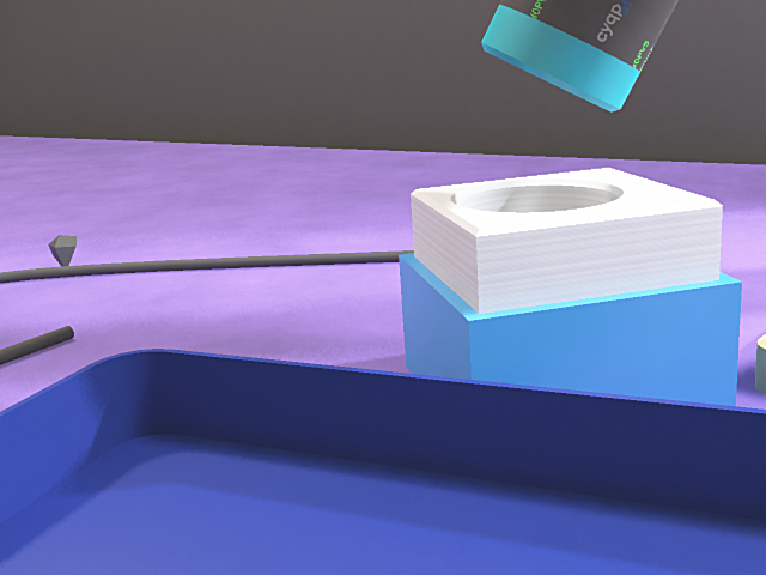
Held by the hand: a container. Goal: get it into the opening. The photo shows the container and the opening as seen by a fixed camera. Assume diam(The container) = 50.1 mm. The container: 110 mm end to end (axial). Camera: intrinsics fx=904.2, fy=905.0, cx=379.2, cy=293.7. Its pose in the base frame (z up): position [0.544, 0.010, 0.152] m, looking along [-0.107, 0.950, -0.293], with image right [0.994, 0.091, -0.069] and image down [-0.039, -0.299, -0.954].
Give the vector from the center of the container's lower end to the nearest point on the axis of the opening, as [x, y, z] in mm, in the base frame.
[-4.9, -5.7, 0.0]
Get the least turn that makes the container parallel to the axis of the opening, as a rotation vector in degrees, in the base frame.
[1, -29, 0]
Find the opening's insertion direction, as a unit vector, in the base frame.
[0.00, 0.00, -1.00]
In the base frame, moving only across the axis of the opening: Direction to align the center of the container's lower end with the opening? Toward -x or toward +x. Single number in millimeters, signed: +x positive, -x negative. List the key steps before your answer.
Move to the right ≈ -4.5 mm, along [1.00, -0.08, 0.00]
Move further from the camera ≈ -6.1 mm, along [0.08, 1.00, 0.00]
x: -4.5 × 1.0 + -6.1 × 0.08 = -5.0 mm
Answer: -5.0
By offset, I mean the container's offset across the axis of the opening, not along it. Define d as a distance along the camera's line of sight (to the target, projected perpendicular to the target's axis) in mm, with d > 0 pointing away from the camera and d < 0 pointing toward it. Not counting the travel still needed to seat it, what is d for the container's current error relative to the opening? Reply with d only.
6.1
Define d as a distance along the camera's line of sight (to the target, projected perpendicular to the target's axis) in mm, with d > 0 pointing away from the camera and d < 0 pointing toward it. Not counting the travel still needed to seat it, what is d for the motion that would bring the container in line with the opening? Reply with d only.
-6.1
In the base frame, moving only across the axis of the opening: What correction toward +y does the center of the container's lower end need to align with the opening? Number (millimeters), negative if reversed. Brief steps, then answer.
Move to the right ≈ -4.5 mm, along [1.00, -0.08, 0.00]
Move further from the camera ≈ -6.1 mm, along [0.08, 1.00, 0.00]
y: -4.5 × -0.08 + -6.1 × 1.0 = -5.7 mm
Answer: -5.7
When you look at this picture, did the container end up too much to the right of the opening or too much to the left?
right
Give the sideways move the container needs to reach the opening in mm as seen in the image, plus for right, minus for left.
-4.5 mm
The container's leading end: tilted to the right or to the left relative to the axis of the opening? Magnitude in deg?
Left, 28 deg
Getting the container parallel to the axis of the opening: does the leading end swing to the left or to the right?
Right
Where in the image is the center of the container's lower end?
(547, 81)
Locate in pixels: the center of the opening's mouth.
(535, 194)
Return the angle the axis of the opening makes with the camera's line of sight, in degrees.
79 deg
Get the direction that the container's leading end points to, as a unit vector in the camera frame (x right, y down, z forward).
[-0.42, 0.86, 0.29]
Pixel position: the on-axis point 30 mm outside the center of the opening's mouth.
(534, 102)
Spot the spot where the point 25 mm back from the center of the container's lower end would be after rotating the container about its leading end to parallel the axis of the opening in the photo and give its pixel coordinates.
(546, 0)
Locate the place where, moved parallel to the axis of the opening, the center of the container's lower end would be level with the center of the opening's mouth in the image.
(549, 190)
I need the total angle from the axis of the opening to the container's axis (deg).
29 deg
